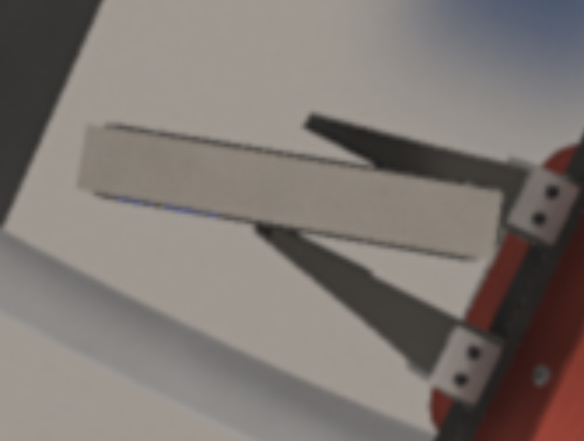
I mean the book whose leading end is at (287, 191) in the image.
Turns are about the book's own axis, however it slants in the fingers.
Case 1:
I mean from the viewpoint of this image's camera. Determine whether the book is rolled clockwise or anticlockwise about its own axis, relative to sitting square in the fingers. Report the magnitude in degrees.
17 deg anticlockwise
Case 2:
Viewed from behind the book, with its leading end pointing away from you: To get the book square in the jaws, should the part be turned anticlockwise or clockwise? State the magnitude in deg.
17 deg anticlockwise
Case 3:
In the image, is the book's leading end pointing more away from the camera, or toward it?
toward
